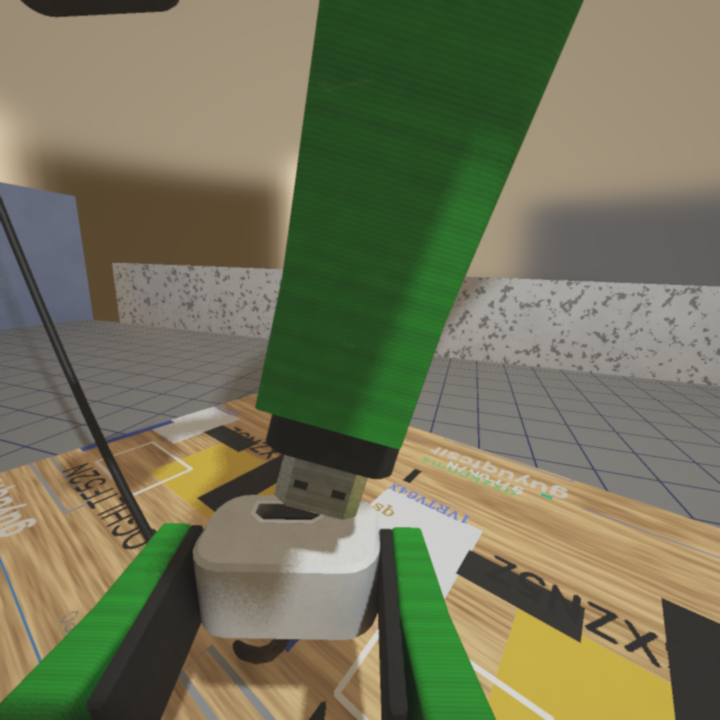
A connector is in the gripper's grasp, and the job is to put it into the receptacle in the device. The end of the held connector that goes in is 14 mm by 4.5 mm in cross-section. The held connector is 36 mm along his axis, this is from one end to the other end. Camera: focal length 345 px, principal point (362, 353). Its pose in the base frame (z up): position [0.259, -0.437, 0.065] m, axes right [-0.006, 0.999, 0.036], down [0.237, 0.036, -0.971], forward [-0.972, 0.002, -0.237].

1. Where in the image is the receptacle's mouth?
(289, 511)
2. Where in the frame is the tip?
(315, 504)
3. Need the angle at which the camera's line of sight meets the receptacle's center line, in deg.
52
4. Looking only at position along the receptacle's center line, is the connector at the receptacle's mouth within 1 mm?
No
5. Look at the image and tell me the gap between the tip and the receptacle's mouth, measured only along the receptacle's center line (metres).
0.013
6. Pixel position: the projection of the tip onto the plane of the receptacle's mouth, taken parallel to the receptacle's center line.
(316, 567)
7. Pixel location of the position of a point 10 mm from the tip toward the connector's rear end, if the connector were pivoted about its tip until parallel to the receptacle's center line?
(314, 450)
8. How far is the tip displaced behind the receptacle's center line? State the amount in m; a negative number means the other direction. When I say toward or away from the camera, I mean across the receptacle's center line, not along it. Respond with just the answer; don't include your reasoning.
-0.015
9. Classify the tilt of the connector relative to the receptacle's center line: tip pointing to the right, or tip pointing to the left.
Left
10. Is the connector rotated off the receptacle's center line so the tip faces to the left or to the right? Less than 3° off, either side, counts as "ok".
Left
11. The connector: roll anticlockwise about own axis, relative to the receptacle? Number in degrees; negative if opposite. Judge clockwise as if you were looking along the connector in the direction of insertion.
-2
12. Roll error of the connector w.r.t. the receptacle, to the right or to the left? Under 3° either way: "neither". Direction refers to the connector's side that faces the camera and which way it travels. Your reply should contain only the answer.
neither
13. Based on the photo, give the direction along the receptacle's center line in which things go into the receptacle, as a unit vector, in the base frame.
[-0.01, 0.02, -1.00]
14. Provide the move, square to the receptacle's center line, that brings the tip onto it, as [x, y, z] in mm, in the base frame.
[-14.1, -7.6, -0.1]
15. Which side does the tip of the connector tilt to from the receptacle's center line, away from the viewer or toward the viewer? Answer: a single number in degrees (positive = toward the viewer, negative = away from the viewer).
1
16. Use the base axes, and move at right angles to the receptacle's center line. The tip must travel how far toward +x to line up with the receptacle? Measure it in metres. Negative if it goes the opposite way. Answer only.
-0.014
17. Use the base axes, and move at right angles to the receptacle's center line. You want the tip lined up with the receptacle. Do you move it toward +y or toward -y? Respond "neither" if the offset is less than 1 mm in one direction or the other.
-y
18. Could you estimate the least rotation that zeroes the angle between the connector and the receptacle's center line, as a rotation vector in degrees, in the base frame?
[15, 4, 0]
